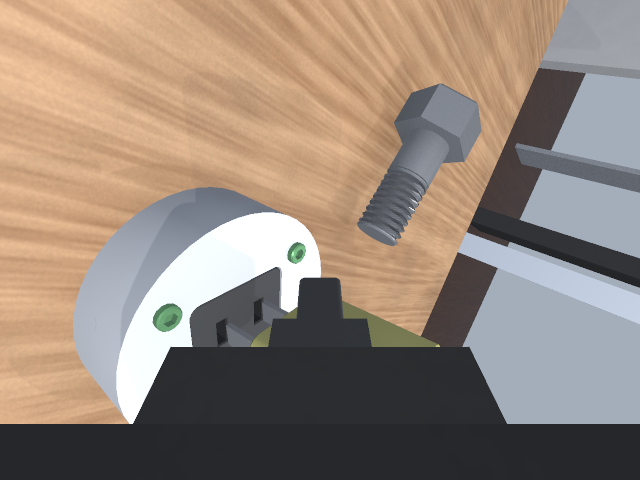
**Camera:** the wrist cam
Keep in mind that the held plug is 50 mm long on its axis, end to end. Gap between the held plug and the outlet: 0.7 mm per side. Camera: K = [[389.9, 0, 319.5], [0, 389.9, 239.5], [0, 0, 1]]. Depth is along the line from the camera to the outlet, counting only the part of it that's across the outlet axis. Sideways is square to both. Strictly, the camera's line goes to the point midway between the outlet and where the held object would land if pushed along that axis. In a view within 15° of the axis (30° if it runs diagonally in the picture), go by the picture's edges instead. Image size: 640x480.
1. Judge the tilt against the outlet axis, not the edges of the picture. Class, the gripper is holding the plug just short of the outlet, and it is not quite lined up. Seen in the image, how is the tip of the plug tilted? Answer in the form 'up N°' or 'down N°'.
down 4.0°

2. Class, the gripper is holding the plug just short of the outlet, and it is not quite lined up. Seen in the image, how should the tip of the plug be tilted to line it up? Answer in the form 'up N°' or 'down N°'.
up 4.0°

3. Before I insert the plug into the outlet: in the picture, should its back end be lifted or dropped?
Dropped

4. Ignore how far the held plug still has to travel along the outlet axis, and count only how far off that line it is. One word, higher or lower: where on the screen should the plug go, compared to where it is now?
lower
